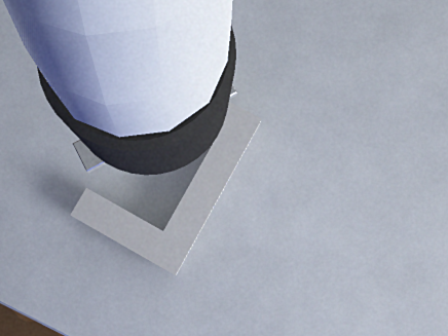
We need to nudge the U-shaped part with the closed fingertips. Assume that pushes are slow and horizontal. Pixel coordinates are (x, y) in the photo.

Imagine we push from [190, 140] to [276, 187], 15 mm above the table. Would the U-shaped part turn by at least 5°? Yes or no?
Yes
